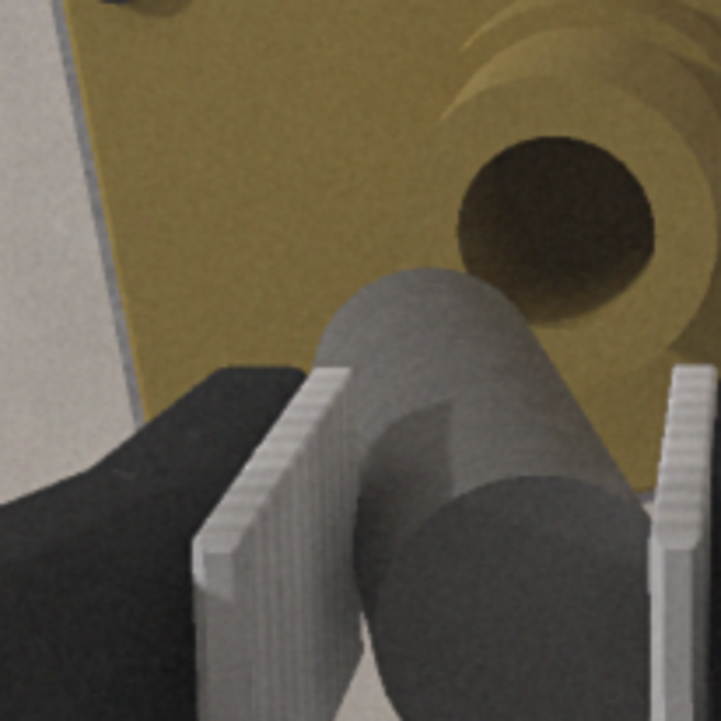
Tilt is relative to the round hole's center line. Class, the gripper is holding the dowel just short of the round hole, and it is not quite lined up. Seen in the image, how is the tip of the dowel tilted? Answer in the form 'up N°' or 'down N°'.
down 3°

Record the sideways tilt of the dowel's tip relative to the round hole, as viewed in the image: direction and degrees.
Left, 13°

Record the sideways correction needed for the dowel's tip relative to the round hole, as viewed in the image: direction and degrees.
Right, 13°

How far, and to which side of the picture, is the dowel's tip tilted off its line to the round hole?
13° to the left

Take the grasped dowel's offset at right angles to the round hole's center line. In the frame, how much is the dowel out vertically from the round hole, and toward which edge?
0.6 mm, toward the bottom edge

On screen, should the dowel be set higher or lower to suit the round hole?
higher

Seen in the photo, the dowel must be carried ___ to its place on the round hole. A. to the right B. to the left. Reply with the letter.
A
